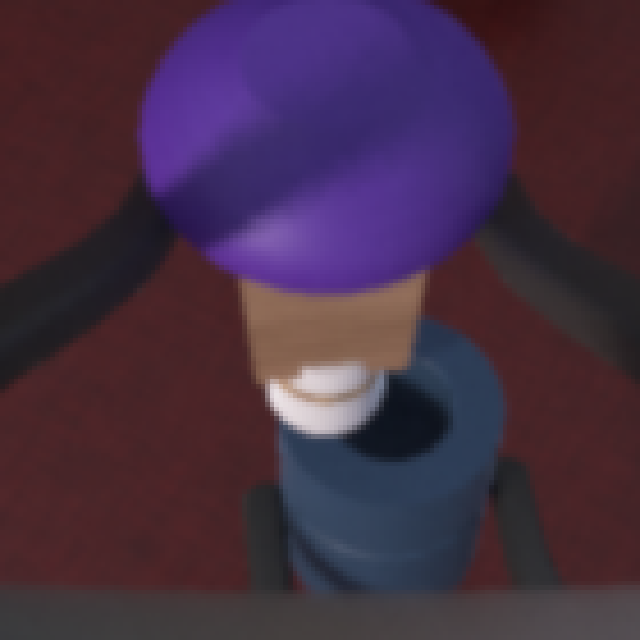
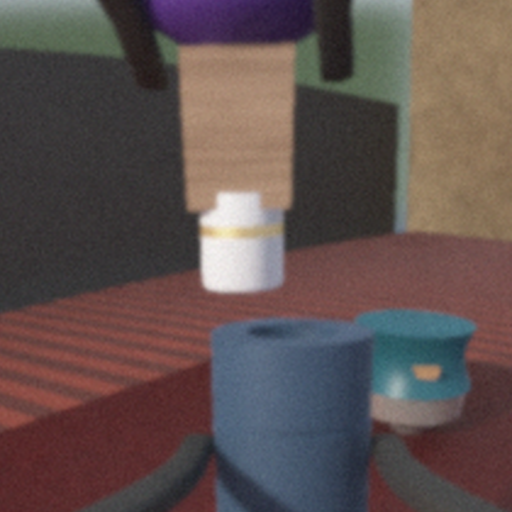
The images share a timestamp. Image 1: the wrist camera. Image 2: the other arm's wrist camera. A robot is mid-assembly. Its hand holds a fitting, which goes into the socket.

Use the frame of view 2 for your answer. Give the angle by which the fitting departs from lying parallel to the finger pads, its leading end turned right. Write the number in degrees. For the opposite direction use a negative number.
0
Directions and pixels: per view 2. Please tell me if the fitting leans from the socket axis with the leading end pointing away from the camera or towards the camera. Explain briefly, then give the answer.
If it were straight, the fitting would be seen about 84° from end-on
It's seen about 80° from end-on
Its back end leans 84 - 80 = 4° towards the camera, so its leading end points away from the camera
=> Away
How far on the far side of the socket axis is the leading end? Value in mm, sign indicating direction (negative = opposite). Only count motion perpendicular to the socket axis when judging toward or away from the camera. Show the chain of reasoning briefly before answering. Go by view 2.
View 2: leading end at (243, 284), socket at (292, 330)
View 1: leading end at (325, 385), socket at (391, 405)
Let g be the gap along the axis, d the offset away from view 2's camera, and s the offset to the right in view 2
s ≈ -9.8 mm
In view 2 it looks 9.1 mm out along the axis: 0.99 g + 0.17 d + 0.01 s = 9.1
In view 1 it looks 2.0 mm out along the axis: 0.52 g + 0.83 d + 0.21 s = 2.0
Solving: g = 9.5 mm, d = -1.0 mm
=> -1.0
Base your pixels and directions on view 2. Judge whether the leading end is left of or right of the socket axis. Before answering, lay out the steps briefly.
Leading end at (243, 284), socket at (292, 330)
Gap along the axis ≈ 9.5 mm
Pushed straight in, it lands at (243, 331)
Its miss has a component of 48.7 px left
Scale that way ≈ 4.99 px/mm
Offset = 48.7 / 4.99 = 9.8 mm
=> Left
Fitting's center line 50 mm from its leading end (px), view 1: (326, 165)
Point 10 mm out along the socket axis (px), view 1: (394, 367)
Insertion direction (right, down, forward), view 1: [0.00, 0.68, 0.74]
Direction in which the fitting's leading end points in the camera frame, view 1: [0.00, 0.62, 0.79]
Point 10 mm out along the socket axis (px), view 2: (292, 281)
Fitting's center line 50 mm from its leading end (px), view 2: (239, 30)
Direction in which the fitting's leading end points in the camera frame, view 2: [0.01, 0.93, 0.36]
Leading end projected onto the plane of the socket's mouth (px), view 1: (325, 420)
